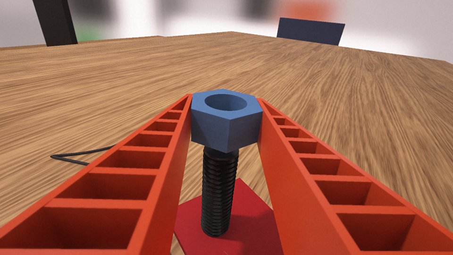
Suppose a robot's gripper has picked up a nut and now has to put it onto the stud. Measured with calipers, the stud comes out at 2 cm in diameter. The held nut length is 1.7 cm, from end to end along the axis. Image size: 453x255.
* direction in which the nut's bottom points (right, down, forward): [-0.08, 0.87, 0.49]
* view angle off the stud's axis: 55°
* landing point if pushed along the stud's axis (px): [222, 148]
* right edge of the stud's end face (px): [238, 149]
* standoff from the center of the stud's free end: 10.1 mm
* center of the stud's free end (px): [221, 148]
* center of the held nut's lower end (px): [223, 132]
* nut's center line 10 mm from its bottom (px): [224, 114]

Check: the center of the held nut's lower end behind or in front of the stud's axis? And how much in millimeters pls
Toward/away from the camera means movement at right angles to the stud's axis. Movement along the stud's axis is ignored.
0.0 mm
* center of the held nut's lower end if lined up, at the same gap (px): [223, 132]
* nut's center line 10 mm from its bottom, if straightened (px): [224, 114]
